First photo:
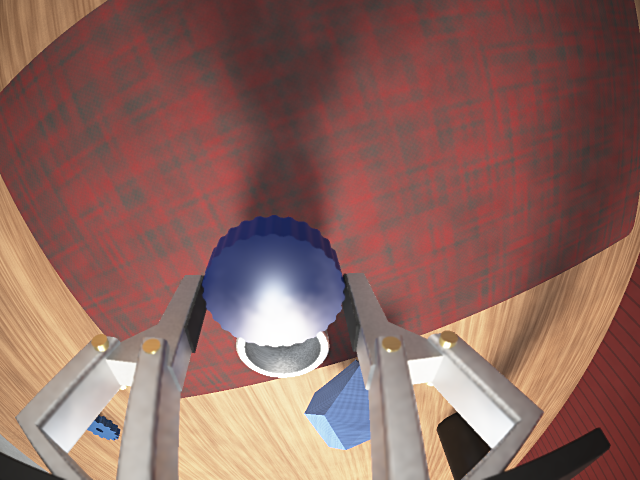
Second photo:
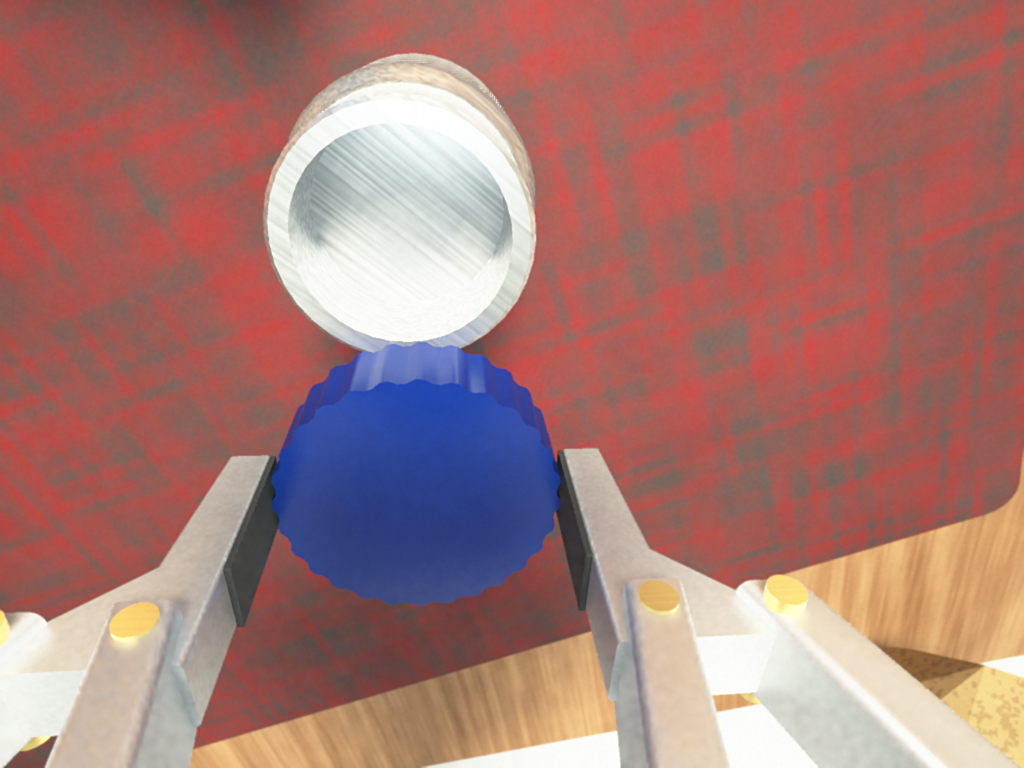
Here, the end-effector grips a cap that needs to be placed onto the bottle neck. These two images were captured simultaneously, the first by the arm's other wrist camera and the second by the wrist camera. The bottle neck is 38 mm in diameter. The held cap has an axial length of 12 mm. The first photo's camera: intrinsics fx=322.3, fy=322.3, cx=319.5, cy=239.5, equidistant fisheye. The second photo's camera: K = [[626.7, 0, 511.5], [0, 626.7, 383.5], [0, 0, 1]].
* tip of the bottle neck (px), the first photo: [282, 350]
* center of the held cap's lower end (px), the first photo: [274, 275]
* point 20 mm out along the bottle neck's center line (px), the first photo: [283, 390]
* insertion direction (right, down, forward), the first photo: [-0.10, -0.47, 0.88]
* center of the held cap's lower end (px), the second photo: [422, 458]
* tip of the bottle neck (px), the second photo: [402, 241]
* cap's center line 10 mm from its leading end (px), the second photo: [420, 496]
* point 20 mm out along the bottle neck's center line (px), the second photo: [391, 293]
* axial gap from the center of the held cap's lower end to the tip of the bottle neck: 0.4 mm
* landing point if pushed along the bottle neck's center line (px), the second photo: [422, 457]
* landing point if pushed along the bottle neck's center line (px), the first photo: [274, 274]
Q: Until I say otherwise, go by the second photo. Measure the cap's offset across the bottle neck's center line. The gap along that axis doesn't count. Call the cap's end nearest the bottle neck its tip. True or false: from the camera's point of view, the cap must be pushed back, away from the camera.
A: False
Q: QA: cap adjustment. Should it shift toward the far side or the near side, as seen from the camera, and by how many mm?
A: Near side, 36.9 mm
